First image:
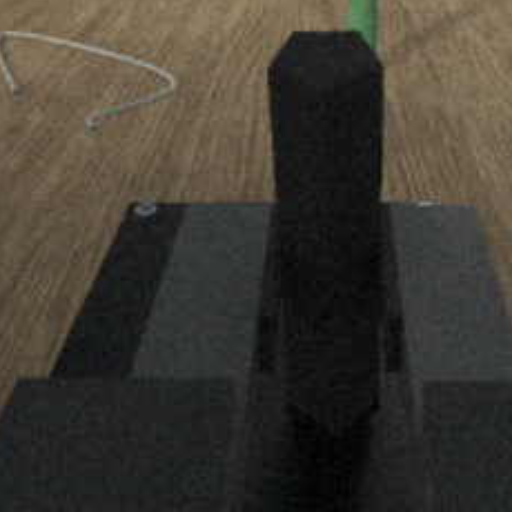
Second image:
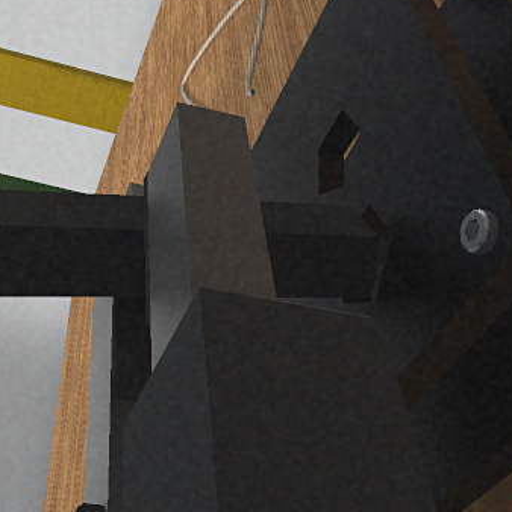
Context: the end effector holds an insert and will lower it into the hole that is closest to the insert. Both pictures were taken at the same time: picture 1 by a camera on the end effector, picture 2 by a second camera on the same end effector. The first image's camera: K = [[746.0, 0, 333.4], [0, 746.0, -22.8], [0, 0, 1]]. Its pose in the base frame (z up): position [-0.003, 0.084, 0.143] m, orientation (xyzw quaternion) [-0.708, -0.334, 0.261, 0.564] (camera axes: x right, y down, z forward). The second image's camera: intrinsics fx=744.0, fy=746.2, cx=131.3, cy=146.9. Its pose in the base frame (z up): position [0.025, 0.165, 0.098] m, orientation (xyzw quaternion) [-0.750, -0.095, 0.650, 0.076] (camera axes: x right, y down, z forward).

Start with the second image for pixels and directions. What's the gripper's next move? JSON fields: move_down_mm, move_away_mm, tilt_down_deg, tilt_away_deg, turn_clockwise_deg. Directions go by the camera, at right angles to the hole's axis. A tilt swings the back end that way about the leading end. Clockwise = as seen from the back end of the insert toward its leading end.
{"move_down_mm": 0.0, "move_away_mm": 0.3, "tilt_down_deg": -10, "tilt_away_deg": 9, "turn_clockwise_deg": -1}
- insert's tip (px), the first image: [333, 388]
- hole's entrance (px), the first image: [332, 397]
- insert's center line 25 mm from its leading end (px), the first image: [331, 288]
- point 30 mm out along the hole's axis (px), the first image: [334, 246]
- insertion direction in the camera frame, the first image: [-0.01, 0.97, 0.23]
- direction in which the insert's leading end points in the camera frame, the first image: [0.02, 0.89, 0.45]
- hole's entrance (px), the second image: [363, 257]
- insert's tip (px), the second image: [352, 255]
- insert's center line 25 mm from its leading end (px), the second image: [211, 252]
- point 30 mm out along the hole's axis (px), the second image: [188, 216]
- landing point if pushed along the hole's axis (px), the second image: [363, 258]
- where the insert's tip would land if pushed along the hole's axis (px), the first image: [333, 398]
